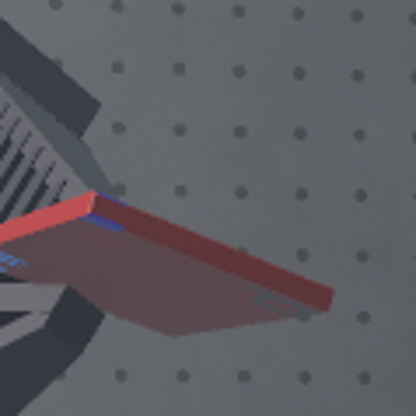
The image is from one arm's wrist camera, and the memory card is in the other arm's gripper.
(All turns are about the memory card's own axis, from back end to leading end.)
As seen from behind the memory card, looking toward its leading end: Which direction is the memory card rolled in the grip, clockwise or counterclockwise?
clockwise
